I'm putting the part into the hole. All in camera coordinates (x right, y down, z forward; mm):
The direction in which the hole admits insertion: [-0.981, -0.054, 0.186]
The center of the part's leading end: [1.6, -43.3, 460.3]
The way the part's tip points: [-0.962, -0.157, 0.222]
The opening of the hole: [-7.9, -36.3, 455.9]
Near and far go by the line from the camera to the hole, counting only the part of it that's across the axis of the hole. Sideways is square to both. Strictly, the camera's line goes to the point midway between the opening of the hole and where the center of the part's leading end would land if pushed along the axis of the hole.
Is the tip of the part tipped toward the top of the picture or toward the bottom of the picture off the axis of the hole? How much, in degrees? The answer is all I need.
Up, 6 degrees
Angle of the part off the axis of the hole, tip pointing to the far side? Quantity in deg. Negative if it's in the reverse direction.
+3
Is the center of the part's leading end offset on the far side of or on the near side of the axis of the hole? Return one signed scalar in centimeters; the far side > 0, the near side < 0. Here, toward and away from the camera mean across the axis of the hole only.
+0.7
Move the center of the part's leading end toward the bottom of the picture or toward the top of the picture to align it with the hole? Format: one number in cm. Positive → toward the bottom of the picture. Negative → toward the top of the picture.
+0.7
